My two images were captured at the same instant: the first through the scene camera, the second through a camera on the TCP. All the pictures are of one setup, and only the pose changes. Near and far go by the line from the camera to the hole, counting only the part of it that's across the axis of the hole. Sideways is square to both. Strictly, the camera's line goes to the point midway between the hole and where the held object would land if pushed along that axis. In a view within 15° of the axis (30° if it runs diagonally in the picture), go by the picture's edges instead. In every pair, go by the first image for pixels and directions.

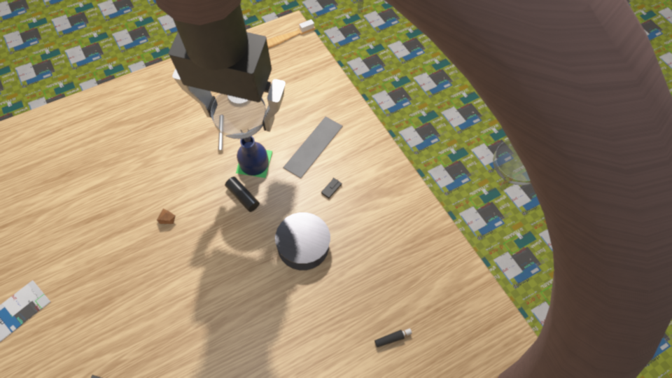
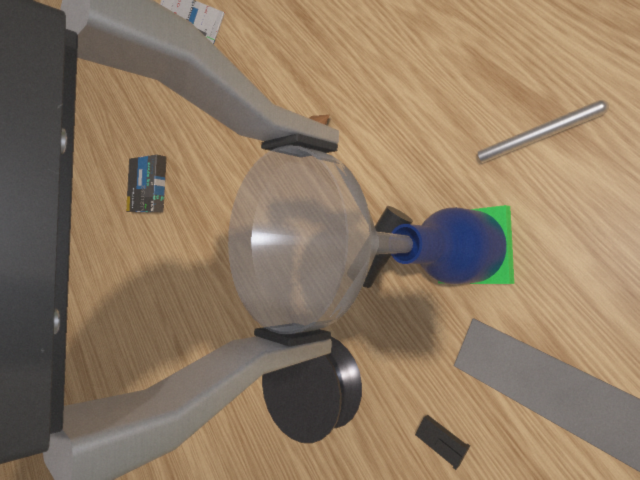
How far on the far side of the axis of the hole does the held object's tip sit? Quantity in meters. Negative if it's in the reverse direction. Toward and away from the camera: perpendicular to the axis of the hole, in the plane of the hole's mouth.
+0.001
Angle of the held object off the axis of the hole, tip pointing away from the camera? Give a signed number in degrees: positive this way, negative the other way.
0
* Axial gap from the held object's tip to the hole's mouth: 0.002 m

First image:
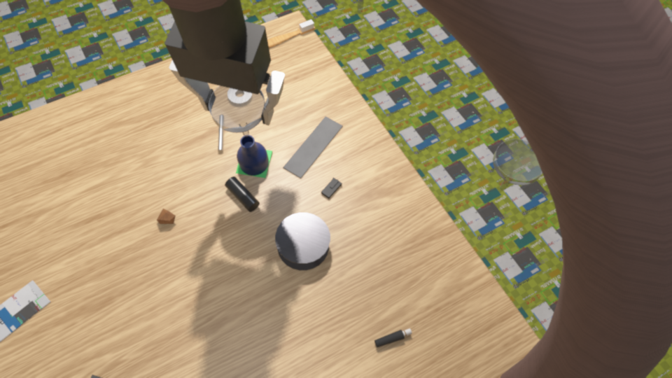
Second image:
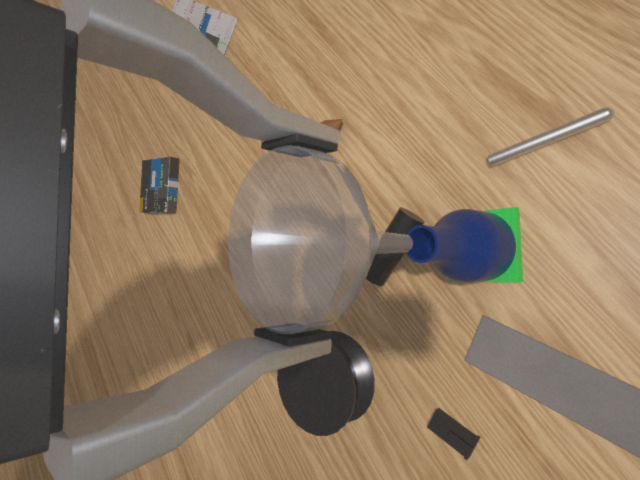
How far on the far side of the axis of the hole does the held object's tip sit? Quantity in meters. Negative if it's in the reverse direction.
+0.002
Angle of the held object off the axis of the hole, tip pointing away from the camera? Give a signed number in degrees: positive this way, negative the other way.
0
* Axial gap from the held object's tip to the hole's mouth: 0.016 m

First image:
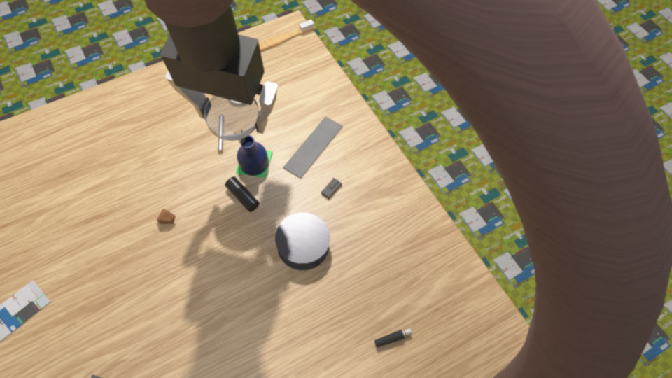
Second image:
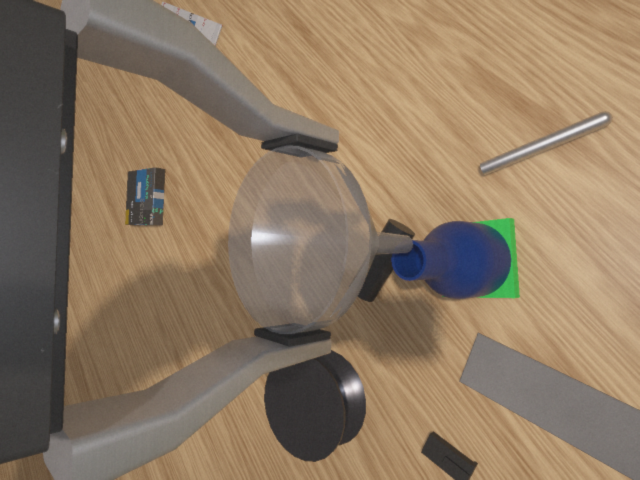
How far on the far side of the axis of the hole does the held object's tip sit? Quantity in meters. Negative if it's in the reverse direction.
+0.003
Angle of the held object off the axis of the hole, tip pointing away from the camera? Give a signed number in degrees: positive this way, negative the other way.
0
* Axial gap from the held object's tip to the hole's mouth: 0.001 m

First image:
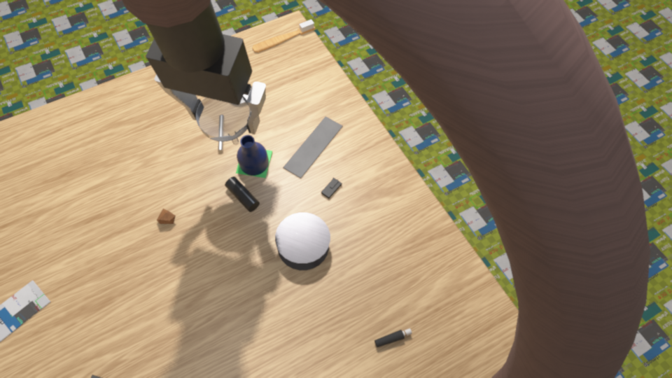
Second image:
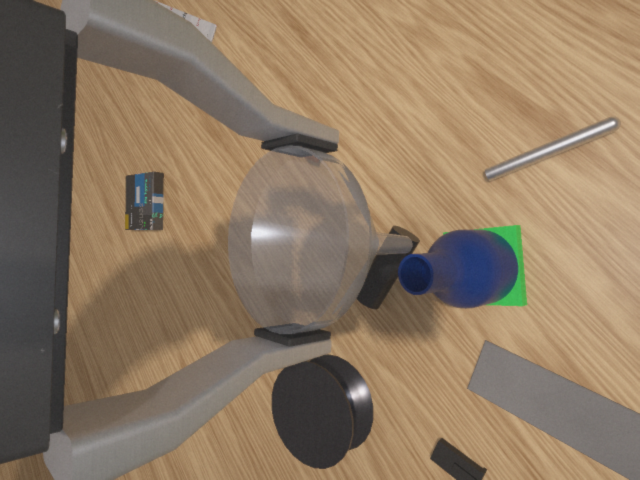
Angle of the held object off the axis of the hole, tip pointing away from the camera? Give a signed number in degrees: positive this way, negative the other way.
-1
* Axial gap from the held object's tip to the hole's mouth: 0.000 m
